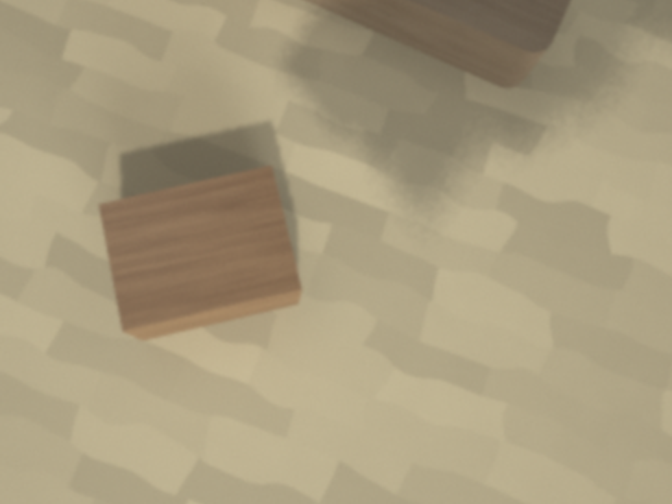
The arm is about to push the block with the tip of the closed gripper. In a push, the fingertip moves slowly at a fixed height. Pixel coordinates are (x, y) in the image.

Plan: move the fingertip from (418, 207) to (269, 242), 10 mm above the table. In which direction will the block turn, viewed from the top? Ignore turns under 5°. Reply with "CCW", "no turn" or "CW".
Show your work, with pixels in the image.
In the image, it goes mostly left.
The center of mass is at (204, 257).
The push's line passes through the center of mass.
Pushing left, through the center of mass, slides it with almost no turn.
Answer: no turn
